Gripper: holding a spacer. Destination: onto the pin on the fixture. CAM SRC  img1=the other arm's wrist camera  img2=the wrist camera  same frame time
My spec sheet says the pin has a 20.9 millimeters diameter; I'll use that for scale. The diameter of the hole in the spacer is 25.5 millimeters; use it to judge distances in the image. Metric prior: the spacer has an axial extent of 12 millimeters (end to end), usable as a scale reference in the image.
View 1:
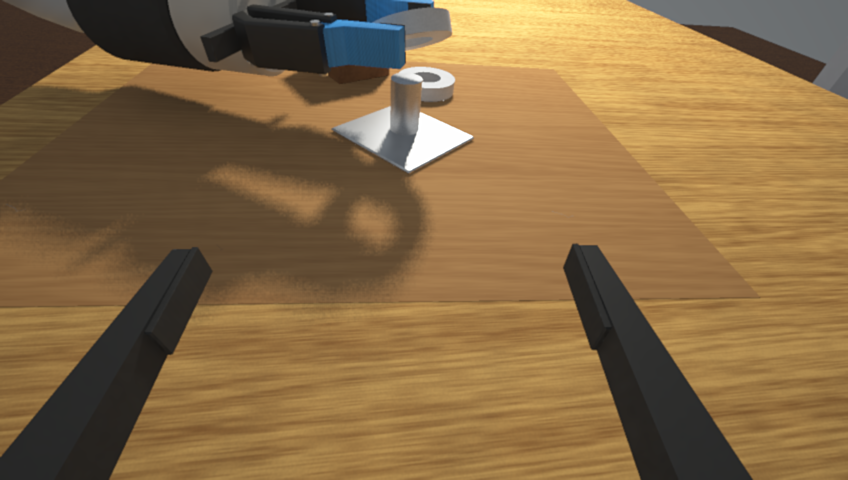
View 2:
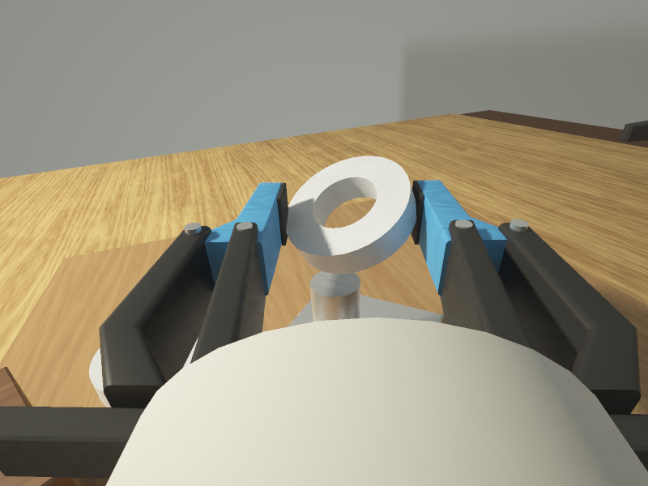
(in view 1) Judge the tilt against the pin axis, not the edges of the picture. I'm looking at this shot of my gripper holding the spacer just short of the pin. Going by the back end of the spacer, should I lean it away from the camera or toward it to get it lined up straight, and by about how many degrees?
Toward the camera, 25°

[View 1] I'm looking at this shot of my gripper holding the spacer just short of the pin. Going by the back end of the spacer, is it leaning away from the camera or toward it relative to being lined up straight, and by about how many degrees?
Away from the camera, 25°

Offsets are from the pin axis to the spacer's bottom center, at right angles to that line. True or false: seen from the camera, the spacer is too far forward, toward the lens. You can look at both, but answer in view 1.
True

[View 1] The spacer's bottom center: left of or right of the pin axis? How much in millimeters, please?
Right, 2.3 mm

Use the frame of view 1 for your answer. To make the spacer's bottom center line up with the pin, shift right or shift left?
Left

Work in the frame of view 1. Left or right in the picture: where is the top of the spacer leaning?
Left

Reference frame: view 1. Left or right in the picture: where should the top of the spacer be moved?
Right

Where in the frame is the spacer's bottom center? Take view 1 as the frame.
(411, 42)

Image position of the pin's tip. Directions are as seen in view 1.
(406, 78)

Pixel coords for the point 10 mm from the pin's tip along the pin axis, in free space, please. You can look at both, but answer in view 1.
(407, 62)

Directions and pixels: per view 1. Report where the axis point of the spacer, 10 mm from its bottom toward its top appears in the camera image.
(408, 24)

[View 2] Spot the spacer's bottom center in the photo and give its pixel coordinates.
(354, 221)

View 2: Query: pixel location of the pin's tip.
(335, 281)

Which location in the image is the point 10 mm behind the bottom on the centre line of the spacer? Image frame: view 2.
(345, 204)

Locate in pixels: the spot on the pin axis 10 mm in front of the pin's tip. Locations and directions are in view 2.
(333, 261)

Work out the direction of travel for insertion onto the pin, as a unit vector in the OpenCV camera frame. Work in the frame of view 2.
[0.06, 0.88, 0.47]

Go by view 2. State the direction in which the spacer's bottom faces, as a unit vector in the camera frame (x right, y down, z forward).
[0.39, 0.60, 0.70]

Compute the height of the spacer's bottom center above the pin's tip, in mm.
24.8 mm

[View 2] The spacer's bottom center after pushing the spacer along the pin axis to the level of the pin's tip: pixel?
(355, 274)

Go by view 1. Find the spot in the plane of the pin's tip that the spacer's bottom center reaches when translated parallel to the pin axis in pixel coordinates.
(409, 84)
